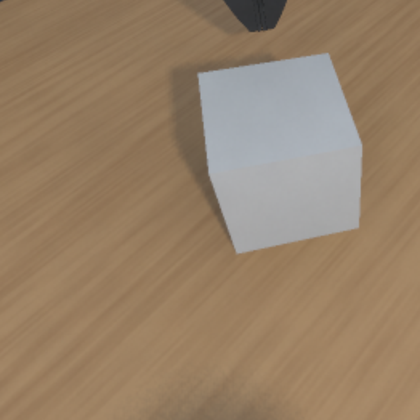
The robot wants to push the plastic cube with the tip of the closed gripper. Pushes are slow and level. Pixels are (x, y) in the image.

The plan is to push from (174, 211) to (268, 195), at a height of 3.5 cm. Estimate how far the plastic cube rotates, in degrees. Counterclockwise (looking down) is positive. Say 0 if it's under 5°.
35
